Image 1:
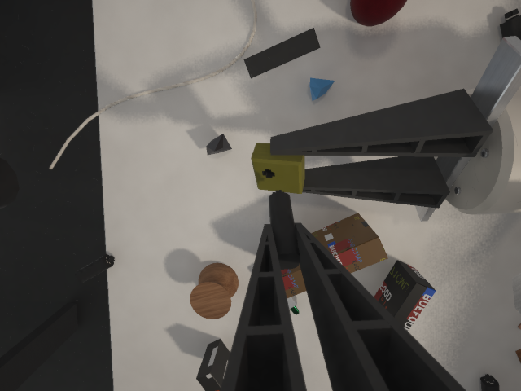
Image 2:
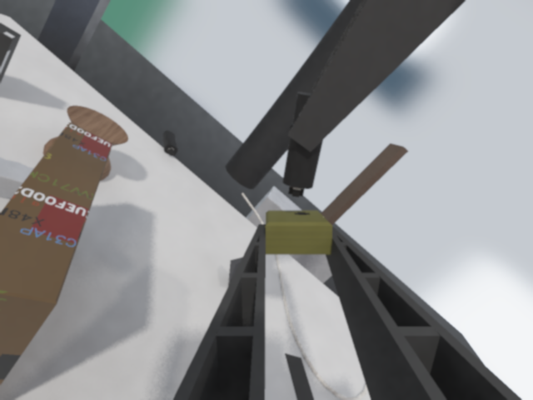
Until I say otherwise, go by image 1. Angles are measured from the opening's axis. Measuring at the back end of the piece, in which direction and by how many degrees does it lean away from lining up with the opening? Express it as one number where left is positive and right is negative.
-14.6°

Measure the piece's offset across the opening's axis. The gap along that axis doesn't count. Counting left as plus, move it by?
9.5 mm

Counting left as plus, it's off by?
-9.5 mm

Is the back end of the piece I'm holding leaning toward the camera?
Yes.

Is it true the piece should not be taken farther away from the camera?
Yes

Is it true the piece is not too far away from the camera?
No
